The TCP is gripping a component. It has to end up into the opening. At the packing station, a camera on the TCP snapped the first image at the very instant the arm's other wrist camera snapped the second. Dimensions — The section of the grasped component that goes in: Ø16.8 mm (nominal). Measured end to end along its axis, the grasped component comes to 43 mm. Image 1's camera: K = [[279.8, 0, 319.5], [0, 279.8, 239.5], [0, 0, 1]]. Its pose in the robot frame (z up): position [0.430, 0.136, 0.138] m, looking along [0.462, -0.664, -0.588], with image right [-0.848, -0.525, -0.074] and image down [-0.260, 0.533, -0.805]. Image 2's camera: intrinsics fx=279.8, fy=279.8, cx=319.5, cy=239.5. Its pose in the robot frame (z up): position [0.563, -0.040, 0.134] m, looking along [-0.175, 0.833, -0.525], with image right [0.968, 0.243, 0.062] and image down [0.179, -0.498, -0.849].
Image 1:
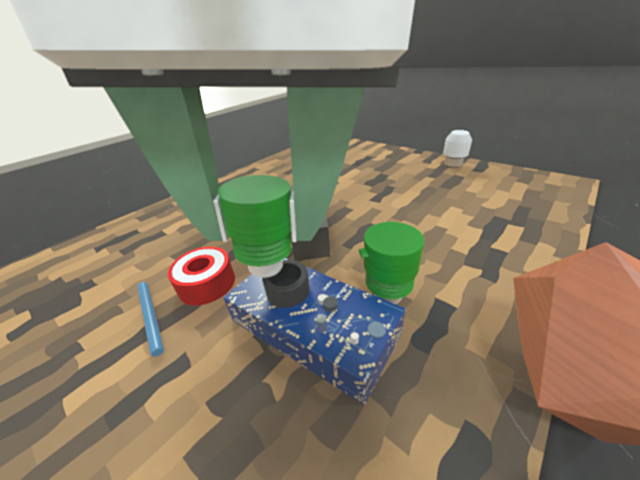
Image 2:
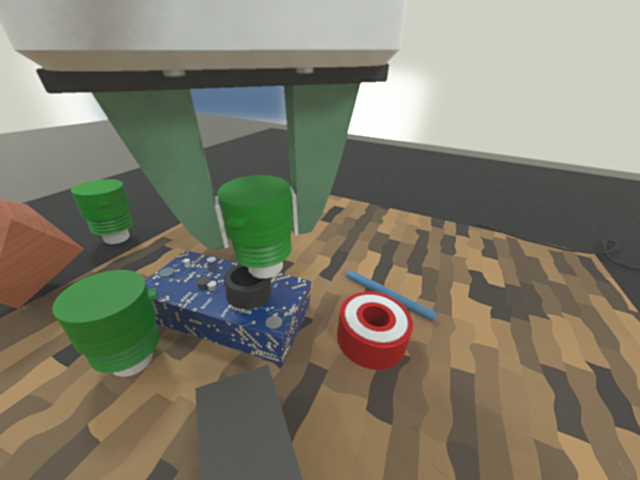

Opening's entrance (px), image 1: (284, 274)
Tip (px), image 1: (265, 266)
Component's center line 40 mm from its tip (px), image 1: (255, 193)
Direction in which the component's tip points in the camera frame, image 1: [0.00, 0.83, 0.56]
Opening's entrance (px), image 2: (247, 275)
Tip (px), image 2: (266, 267)
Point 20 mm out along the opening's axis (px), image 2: (244, 241)
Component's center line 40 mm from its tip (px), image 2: (255, 194)
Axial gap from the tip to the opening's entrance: 0.0045 m
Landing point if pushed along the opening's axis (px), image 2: (266, 274)
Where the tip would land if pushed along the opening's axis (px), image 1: (267, 273)
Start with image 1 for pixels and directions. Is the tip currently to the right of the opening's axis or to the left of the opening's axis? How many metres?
Left, 0.0084 m
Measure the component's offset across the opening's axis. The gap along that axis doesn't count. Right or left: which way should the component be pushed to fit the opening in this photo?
It should be pushed to the right.
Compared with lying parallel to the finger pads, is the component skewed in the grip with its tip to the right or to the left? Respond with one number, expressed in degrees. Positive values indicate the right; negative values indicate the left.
0
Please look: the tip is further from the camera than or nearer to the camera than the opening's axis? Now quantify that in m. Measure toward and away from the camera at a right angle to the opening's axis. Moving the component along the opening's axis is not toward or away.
Further, 0.0038 m
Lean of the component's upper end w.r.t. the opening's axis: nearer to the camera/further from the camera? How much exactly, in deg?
Further, 1 degree
